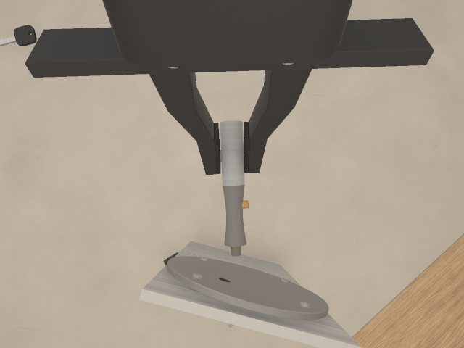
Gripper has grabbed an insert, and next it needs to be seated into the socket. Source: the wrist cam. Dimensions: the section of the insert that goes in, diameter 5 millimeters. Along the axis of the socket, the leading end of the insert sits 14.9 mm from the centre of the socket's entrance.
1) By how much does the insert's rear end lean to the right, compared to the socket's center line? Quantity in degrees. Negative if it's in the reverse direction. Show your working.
Leading end at [235, 254]
50 mm back along its center line: [232, 150]
If it were straight, that would be at [261, 155]
The difference has a component of 28.7 px to the left
At about 2.06 px/mm, that's 28.7 / 2.06 = 13.9 mm
Its rear end leans asin(13.9 / 50) = 16° that way, so its leading end points to the right
=> -16
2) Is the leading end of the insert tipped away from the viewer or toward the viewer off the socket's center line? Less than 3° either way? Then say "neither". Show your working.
If it were straight, the insert would be seen about 83° from end-on
It's seen about 74° from end-on
Its rear end leans 83 - 74 = 9° toward the viewer, so its leading end points away from the viewer
=> Away
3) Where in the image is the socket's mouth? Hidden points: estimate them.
[224, 280]
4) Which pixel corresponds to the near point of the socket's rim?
[224, 281]
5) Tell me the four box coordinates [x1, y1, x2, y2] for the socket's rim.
[219, 278, 229, 282]
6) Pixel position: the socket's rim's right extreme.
[229, 281]
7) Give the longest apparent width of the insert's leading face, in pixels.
10 px
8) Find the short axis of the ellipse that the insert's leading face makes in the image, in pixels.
3 px
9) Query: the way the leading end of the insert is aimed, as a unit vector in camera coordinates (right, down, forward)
[0.03, 1.00, 0.03]
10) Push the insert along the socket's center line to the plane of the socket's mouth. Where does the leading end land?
[227, 286]
